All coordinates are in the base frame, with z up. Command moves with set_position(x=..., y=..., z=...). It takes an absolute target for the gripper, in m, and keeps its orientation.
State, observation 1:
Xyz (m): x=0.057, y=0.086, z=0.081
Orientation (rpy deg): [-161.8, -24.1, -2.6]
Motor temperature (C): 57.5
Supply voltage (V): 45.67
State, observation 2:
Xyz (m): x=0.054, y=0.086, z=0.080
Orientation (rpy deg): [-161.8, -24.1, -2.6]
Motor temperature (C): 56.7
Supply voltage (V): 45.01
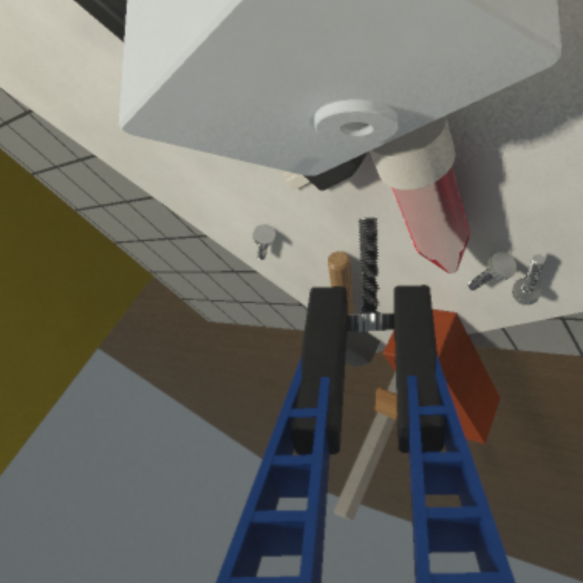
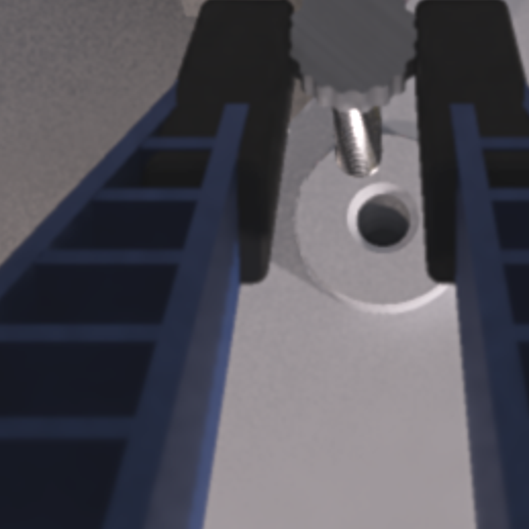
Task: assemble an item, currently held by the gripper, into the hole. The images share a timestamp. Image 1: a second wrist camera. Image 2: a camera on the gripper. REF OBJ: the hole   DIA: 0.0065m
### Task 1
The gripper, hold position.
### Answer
set_position(x=0.054, y=0.086, z=0.080)
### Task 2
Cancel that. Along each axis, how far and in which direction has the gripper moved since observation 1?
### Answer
x=-0.003, y=0.000, z=-0.001
